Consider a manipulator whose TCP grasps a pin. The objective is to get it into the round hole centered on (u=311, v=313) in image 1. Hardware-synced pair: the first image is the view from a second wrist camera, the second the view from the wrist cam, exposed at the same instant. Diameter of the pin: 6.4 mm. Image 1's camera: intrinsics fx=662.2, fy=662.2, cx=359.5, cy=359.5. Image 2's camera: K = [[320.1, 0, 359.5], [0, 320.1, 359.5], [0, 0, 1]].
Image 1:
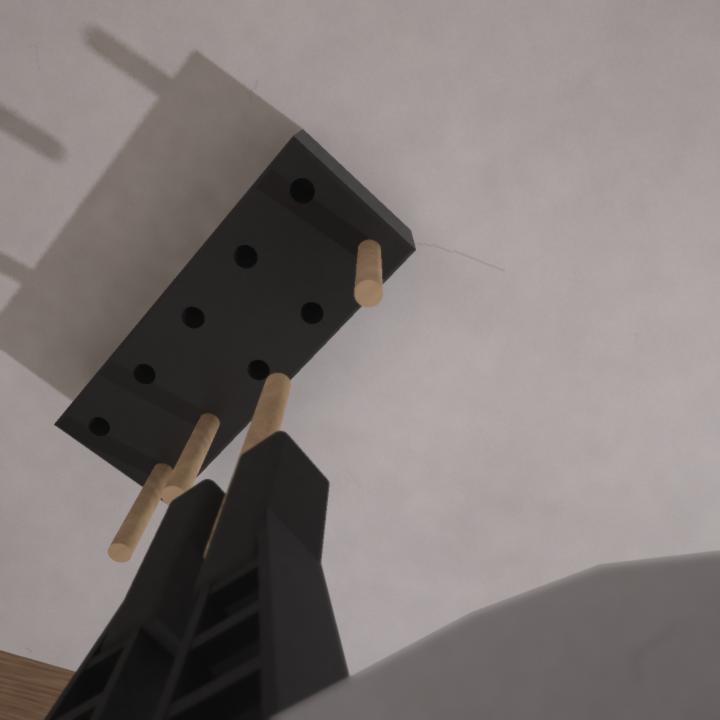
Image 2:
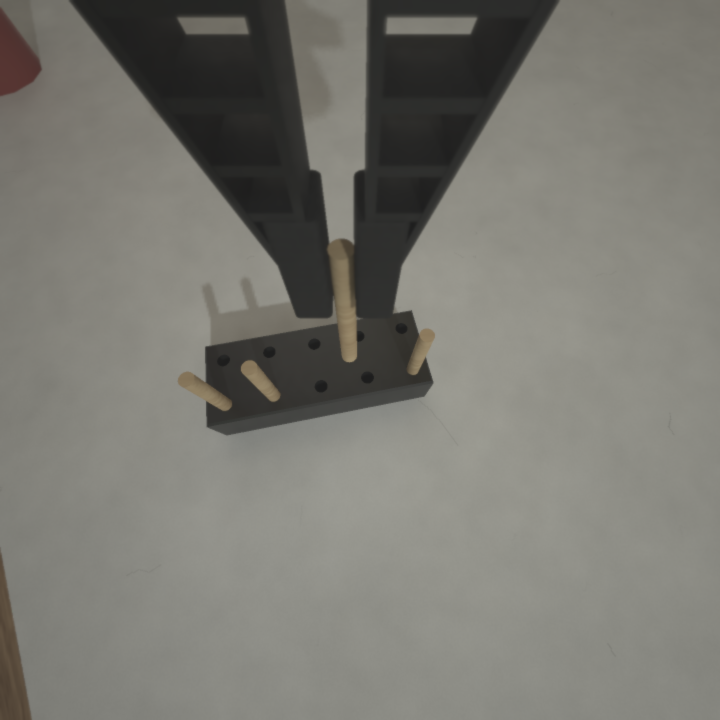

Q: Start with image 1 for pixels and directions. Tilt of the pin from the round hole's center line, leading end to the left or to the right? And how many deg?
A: 0.0°
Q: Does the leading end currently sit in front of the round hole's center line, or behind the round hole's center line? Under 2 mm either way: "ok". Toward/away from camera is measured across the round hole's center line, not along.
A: Behind
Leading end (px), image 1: (278, 384)
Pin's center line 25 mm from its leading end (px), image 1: (262, 435)
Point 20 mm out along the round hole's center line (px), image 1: (305, 337)
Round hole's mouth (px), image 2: (367, 377)
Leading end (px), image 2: (349, 355)
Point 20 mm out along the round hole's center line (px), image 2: (368, 363)
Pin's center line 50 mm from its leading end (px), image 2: (343, 283)
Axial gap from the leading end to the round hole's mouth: 34.8 mm
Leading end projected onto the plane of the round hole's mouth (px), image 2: (351, 381)
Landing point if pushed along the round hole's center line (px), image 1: (293, 334)
